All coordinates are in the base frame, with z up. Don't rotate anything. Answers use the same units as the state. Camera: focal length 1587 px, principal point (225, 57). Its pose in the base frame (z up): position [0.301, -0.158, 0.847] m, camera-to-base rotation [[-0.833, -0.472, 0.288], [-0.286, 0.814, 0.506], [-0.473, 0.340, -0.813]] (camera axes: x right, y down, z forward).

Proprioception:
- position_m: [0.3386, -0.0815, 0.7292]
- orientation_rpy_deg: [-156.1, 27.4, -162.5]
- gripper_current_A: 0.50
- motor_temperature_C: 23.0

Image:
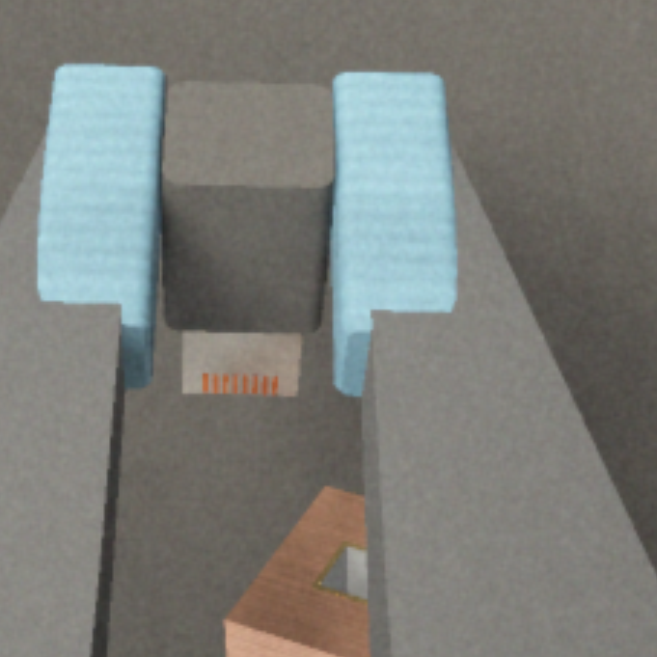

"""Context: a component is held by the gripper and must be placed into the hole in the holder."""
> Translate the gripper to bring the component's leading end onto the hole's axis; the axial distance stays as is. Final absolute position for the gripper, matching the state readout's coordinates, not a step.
[0.3254, -0.0869, 0.7260]
